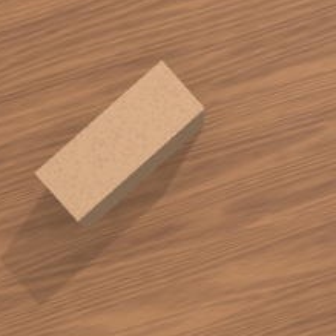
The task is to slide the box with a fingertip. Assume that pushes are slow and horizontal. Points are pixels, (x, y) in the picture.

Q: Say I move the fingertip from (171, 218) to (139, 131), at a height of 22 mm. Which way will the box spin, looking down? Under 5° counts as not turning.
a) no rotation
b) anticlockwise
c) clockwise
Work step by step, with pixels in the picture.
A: In the picture, it goes mostly up.
The center of mass is at (123, 148). Projected to the push's height, it's at (121, 143).
The push's line passes right of the center of mass.
Pushing up, right of the center of mass, turns it counterclockwise.
Answer: b
